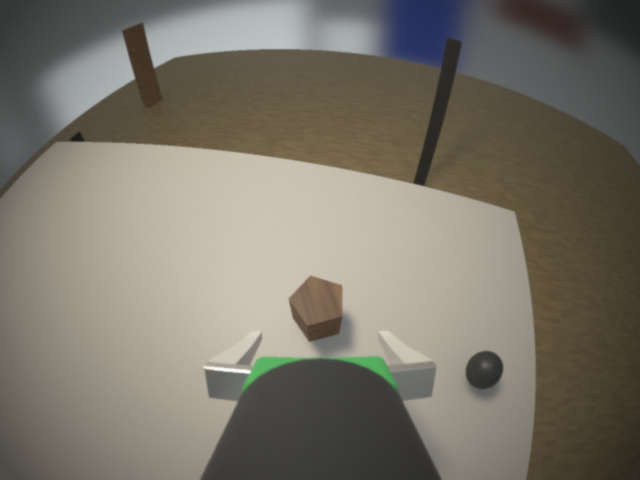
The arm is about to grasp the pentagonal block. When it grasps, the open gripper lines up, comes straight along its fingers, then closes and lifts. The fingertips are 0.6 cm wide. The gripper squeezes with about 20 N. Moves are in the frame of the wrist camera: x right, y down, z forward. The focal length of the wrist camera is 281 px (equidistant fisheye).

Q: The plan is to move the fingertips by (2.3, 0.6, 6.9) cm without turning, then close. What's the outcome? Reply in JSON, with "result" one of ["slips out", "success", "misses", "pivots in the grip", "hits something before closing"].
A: {"result": "hits something before closing"}
